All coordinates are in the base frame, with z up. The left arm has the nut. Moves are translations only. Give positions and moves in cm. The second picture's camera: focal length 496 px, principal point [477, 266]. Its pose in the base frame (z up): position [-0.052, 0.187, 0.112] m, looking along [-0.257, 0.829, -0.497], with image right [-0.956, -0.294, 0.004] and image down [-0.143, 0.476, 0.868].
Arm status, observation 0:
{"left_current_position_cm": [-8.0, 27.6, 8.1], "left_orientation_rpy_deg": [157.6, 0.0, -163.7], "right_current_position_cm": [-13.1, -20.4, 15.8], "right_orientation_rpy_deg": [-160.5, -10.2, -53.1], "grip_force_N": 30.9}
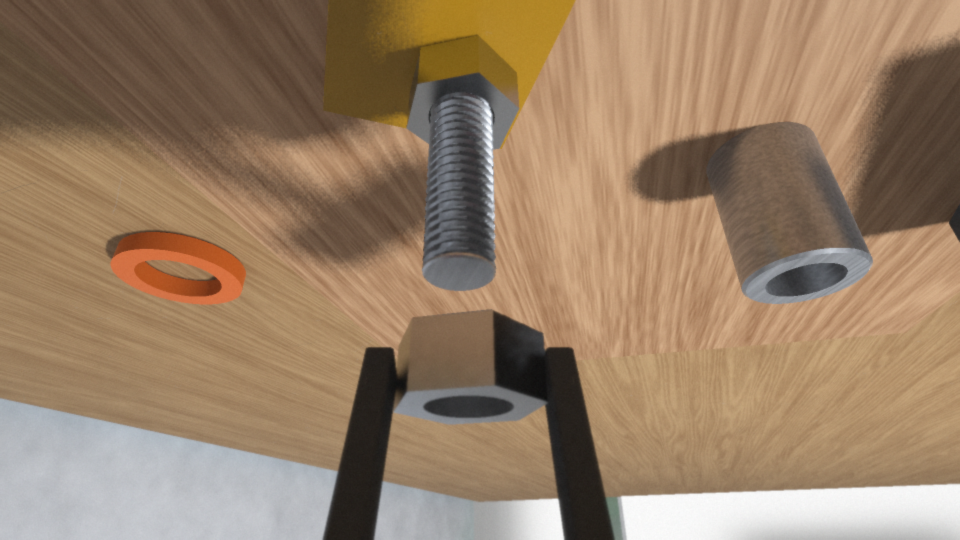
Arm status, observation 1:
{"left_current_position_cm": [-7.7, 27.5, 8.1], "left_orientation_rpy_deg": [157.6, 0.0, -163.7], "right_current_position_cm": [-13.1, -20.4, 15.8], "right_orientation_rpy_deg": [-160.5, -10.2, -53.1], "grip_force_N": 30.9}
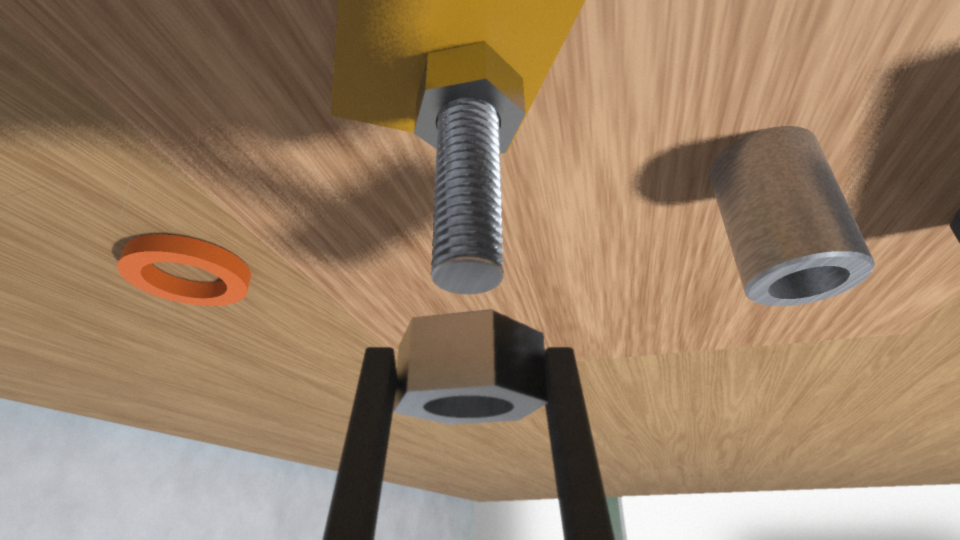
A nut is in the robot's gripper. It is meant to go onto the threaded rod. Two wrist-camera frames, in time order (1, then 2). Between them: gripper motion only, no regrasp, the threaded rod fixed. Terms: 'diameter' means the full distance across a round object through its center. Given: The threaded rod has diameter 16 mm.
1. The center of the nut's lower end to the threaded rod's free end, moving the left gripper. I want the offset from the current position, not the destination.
[0.0, 0.0, -1.3]

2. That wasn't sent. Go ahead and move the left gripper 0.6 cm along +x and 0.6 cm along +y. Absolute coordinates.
[-7.1, 28.1, 8.1]

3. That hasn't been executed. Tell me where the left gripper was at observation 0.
[-8.0, 27.6, 8.1]

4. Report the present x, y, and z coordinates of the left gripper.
[-7.7, 27.5, 8.1]
